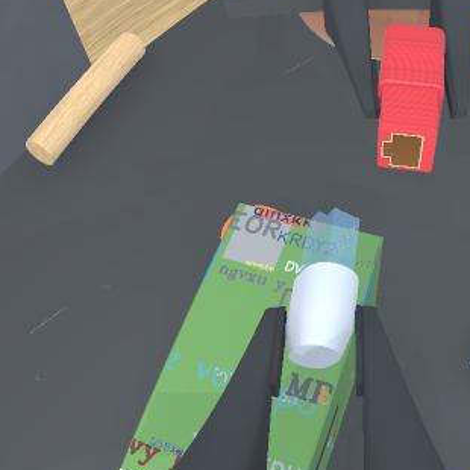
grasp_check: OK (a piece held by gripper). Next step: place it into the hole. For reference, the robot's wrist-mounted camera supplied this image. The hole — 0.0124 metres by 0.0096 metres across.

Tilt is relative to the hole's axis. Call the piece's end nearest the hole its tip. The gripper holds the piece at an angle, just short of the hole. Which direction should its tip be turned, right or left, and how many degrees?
Right, 2 degrees
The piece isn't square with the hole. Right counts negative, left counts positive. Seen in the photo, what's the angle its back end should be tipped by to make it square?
2°
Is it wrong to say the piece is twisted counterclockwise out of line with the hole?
Yes
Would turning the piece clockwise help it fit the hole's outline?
No.
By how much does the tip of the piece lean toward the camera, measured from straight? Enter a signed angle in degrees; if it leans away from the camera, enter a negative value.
-7°
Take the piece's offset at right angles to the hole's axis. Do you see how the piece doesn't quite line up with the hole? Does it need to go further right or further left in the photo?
It needs to go further right.
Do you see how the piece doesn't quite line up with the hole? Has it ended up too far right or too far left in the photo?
It's ended up too far left.
